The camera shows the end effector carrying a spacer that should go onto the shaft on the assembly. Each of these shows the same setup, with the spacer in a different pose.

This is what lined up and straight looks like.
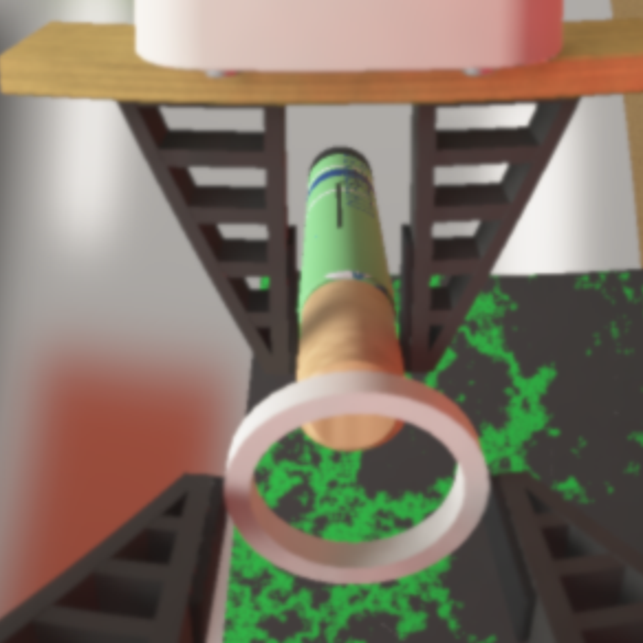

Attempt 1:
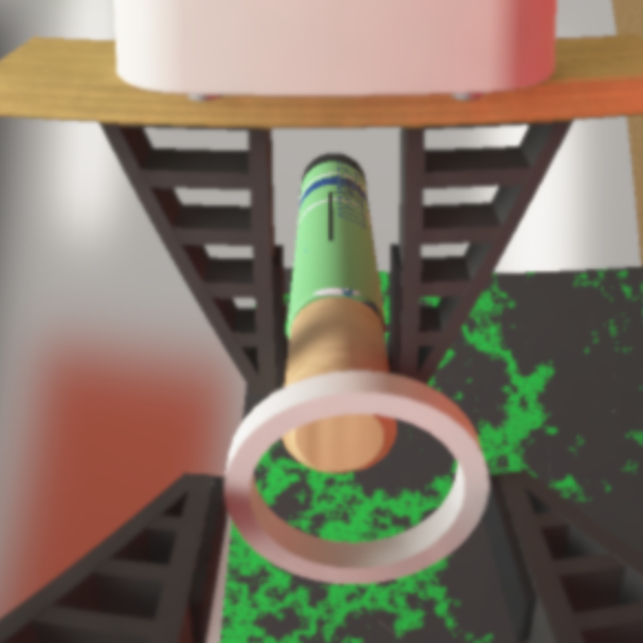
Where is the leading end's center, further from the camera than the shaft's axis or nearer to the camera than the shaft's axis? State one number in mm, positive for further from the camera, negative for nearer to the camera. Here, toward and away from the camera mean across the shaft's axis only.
-2.6
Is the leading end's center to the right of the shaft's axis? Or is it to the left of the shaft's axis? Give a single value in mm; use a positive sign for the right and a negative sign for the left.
2.0
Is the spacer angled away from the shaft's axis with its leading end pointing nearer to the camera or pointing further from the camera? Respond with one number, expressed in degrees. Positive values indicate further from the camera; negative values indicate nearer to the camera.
1
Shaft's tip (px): (339, 438)

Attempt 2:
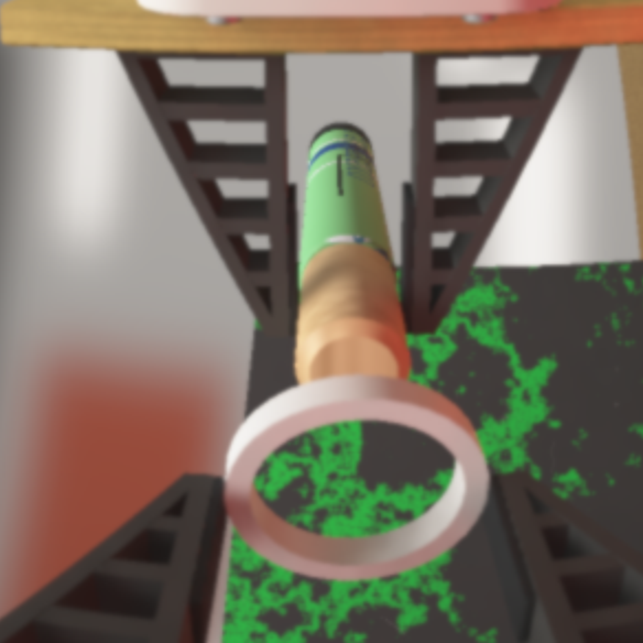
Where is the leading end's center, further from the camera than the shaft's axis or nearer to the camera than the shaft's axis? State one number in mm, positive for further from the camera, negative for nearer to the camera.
6.7
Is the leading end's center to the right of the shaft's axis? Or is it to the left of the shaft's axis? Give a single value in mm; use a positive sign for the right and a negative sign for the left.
-0.6
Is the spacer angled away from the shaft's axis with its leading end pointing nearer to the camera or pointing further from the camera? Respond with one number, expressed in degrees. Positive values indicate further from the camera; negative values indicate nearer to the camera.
-4
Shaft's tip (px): (353, 373)

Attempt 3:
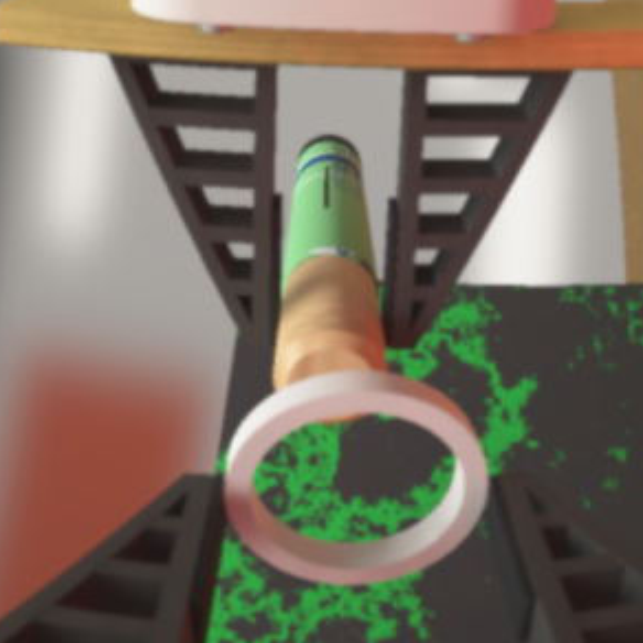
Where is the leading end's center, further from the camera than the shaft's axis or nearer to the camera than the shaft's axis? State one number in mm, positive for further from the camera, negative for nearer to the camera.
5.4
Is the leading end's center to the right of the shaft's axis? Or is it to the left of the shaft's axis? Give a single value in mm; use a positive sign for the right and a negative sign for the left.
2.8
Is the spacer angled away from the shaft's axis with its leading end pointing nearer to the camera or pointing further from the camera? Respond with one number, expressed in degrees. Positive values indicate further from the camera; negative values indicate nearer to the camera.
0
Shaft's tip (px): (331, 385)

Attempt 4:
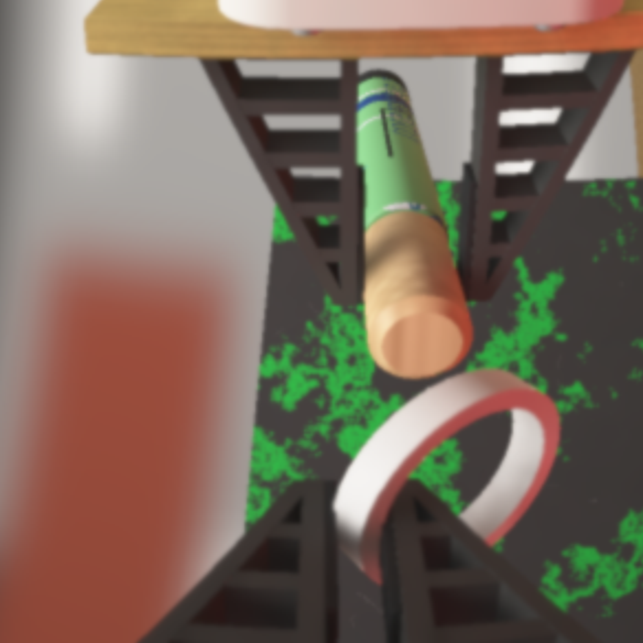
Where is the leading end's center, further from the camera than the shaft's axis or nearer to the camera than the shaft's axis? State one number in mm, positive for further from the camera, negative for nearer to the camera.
1.7
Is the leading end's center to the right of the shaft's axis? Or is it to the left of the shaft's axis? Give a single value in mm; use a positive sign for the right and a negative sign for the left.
-0.8
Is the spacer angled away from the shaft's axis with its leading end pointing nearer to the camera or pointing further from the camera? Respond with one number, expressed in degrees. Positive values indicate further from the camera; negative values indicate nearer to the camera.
-7
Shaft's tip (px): (421, 345)

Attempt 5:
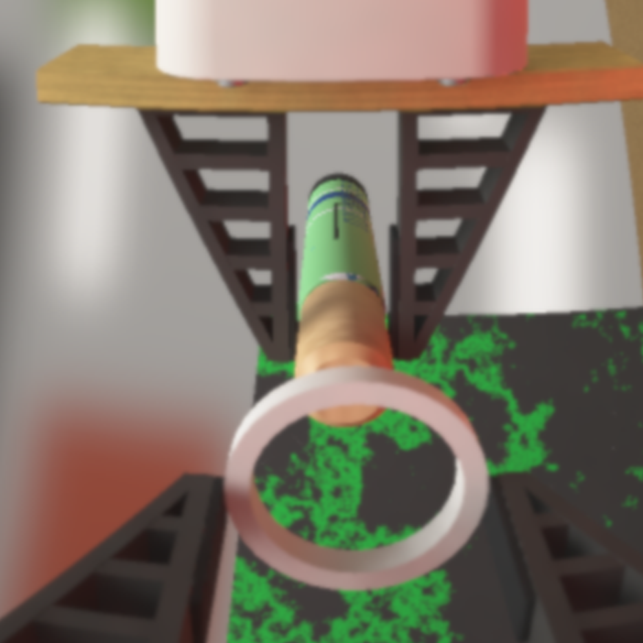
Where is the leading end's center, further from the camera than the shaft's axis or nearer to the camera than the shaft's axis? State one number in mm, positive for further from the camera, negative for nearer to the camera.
-2.2
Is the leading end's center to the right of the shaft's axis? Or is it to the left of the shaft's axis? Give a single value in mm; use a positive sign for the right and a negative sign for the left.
1.0
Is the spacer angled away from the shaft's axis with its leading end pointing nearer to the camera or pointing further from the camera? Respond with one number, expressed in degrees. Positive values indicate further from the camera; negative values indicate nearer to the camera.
4
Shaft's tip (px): (345, 391)

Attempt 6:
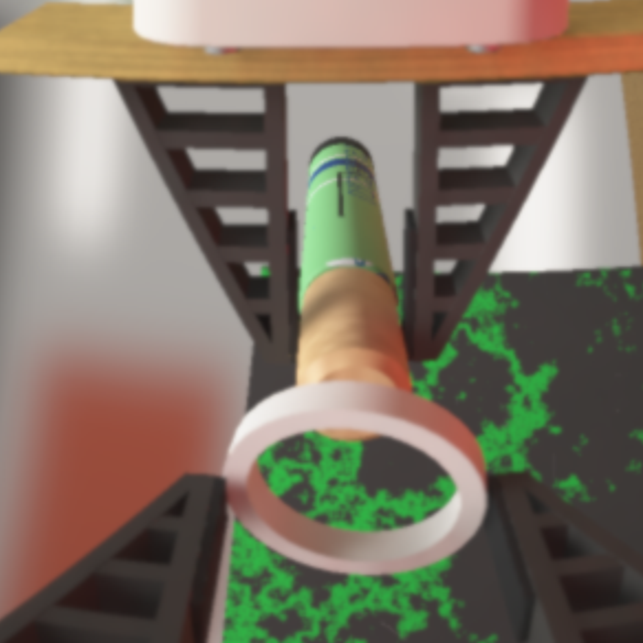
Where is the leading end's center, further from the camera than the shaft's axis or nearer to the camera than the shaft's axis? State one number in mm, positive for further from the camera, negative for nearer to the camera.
2.8
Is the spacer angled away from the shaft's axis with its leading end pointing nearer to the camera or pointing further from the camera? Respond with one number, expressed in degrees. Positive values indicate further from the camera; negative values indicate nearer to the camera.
-9
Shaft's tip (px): (354, 403)

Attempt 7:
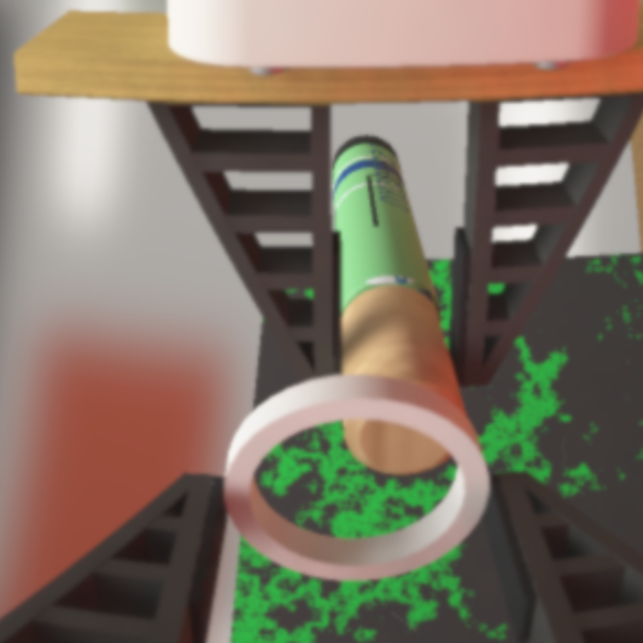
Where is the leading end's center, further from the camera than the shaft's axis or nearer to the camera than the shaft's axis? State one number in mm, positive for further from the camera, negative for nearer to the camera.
1.5
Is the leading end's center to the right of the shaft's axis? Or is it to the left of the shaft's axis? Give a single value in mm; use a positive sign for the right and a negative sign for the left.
-7.1
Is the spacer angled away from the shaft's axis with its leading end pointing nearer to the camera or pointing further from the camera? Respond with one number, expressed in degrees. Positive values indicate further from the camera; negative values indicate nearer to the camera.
-2
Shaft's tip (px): (407, 437)
